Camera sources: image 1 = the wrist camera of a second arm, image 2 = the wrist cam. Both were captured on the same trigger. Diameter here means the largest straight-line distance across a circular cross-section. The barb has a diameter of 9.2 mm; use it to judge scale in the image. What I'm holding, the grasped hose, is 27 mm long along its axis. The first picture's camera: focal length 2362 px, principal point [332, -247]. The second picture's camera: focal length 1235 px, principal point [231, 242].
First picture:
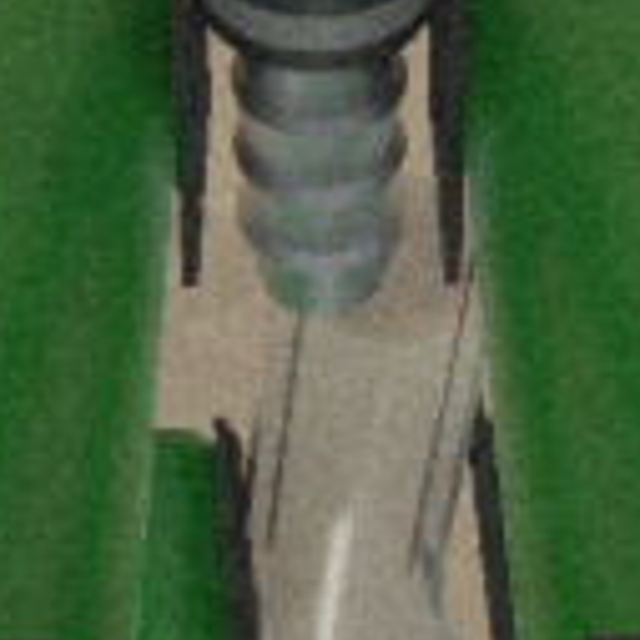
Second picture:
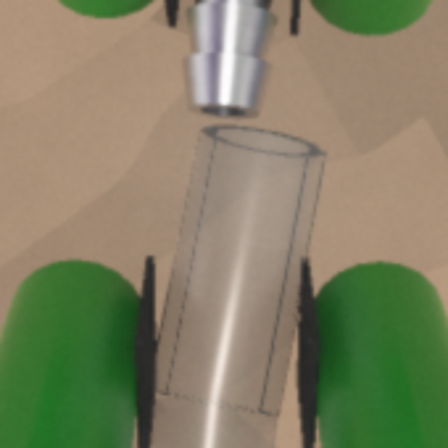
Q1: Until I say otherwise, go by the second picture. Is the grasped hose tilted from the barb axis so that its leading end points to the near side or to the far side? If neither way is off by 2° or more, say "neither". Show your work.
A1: If it were straight, the grasped hose would be seen about 80° from end-on
It's seen about 80° from end-on
Its tail end leans 80 - 80 = 0°
=> neither

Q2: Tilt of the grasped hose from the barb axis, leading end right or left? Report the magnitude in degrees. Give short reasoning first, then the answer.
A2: Leading end at [262, 141]
20 mm back along its center line: [226, 337]
If it were straight, that would be at [247, 340]
The difference has a component of 21.4 px left
At about 10.09 px/mm, that's 21.4 / 10.09 = 2.1 mm
Its tail end leans asin(2.1 / 20) = 6° that way, so its leading end points right
=> right, 6°

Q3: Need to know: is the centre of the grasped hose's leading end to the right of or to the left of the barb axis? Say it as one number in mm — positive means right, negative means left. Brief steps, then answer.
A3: Leading end at [262, 141], barb at [223, 111]
Gap along the axis ≈ 2.2 mm
Pushed straight on, it lands at [264, 120]
Its miss has a component of 41.4 px right
Scale that way ≈ 10.02 px/mm
Offset = 41.4 / 10.02 = 4.1 mm
=> 4.1

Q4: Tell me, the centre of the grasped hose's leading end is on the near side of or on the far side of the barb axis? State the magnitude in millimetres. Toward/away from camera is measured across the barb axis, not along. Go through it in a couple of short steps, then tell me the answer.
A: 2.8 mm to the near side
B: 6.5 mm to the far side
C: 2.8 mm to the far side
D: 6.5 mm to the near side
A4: The second picture: leading end at [262, 141], barb at [223, 111]
The first picture: leading end at [391, 249], barb at [321, 265]
Let g be the gap along the axis, d the offset away from the second picture's camera, and s the offset to the right in the second picture
s ≈ 4.1 mm
In the second picture it looks 2.7 mm out along the axis: 0.98 g + 0.2 d = 2.7
In the first picture it looks -0.8 mm out along the axis: 0.66 g - 0.75 d - 0.04 s = -0.8
Solving: g = 2.2 mm, d = 2.8 mm
=> C
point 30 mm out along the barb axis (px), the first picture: [325, 589]
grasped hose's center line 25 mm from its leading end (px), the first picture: [345, 521]
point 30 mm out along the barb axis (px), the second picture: [198, 417]
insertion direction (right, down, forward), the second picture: [0.08, -0.99, 0.10]
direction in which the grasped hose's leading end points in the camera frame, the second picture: [0.19, -0.98, 0.10]
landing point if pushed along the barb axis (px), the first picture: [391, 223]
